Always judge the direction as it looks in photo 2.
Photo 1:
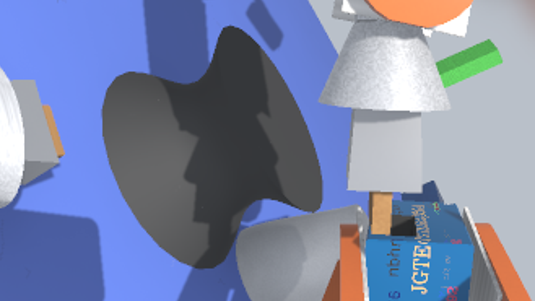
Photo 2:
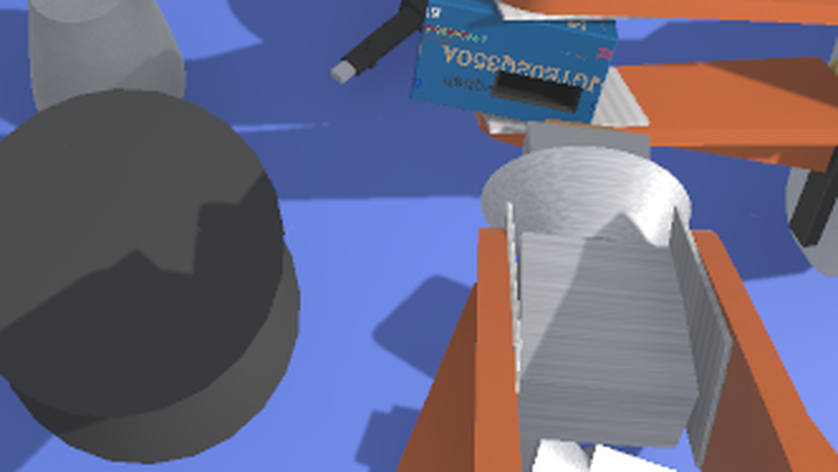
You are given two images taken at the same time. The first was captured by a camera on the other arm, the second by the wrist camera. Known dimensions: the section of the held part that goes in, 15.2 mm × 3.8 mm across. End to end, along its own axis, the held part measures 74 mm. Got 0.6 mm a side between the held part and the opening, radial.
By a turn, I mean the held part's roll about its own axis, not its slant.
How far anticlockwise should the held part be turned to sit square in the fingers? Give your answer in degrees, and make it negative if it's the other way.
+5
